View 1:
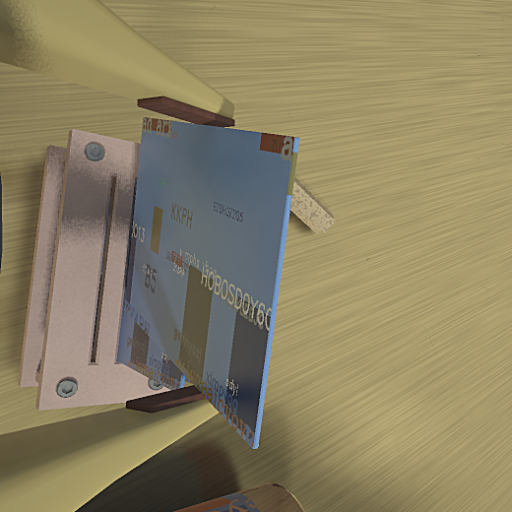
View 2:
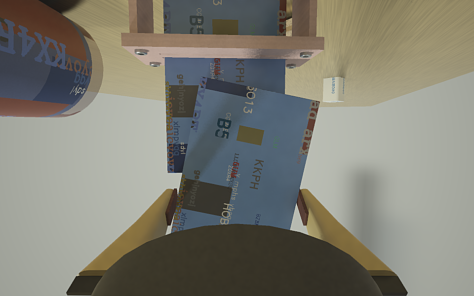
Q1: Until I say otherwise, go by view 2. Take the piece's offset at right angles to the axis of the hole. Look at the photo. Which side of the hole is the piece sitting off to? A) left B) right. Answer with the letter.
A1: B
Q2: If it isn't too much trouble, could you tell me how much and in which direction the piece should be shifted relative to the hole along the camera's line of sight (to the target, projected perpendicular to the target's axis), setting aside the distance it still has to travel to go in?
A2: 4.2 mm toward the camera
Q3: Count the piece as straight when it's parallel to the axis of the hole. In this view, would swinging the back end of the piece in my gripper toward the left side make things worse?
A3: Yes
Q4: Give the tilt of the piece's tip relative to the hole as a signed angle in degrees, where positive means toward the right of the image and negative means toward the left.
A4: +12°
